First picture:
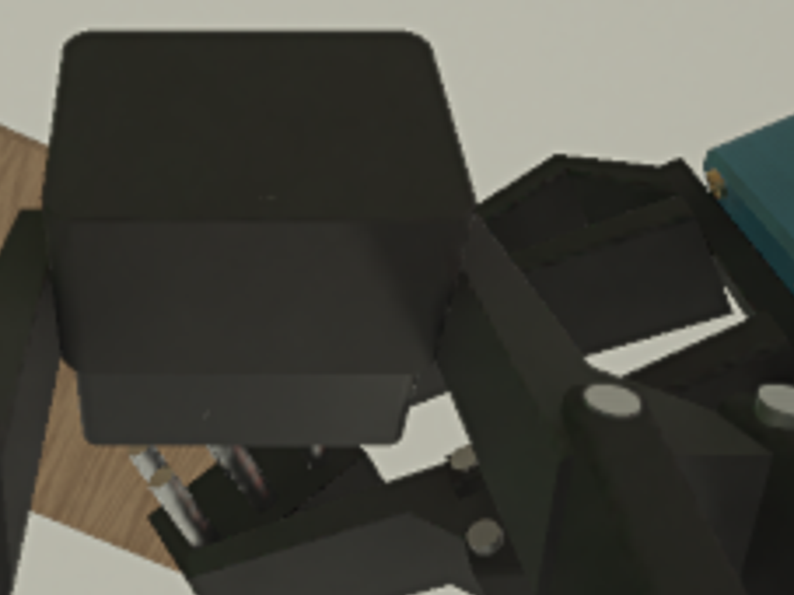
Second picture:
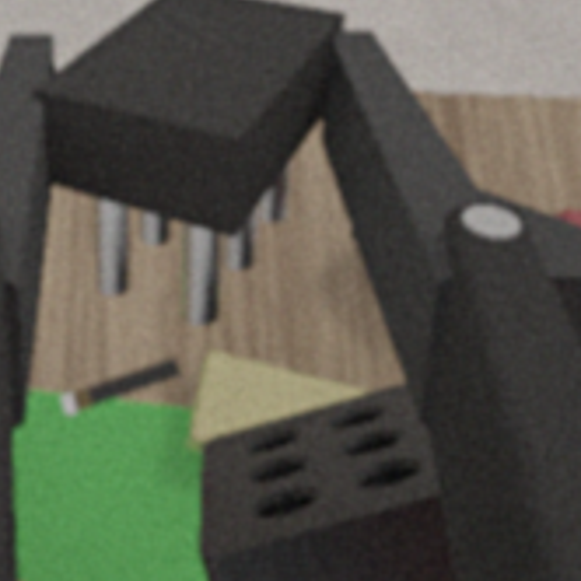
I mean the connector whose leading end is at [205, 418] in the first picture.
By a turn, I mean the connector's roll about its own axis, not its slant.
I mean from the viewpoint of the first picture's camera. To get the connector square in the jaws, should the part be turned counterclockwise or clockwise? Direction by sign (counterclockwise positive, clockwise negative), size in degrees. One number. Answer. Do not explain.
-28
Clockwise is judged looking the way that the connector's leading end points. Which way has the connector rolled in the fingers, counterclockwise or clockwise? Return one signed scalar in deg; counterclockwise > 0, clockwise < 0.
-28
